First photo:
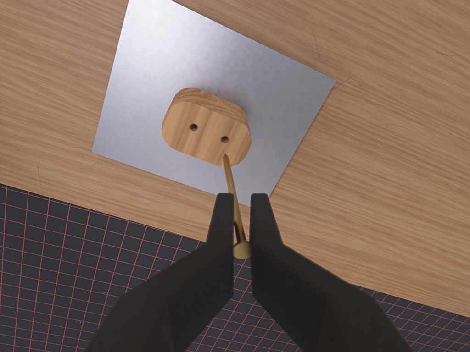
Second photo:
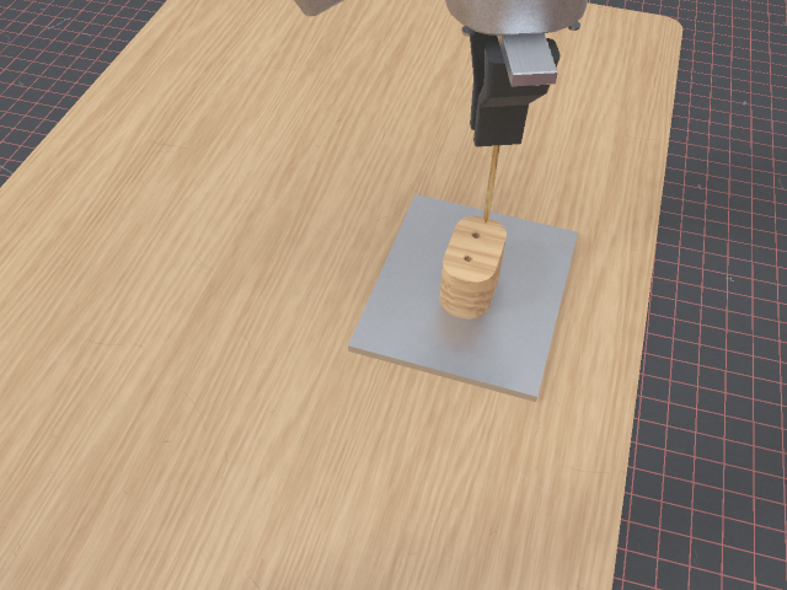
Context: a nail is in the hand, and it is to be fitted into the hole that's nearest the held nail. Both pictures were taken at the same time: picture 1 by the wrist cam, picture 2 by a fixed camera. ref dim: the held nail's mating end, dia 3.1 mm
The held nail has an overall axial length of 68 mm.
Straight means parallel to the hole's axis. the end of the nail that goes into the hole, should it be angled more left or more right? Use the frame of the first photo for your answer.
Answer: right

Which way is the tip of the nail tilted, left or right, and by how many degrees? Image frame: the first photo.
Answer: Left, 4 degrees

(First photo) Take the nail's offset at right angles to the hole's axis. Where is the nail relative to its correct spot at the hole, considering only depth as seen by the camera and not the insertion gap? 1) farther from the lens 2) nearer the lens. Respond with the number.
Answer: 1

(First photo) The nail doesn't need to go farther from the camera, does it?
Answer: No, it doesn't.
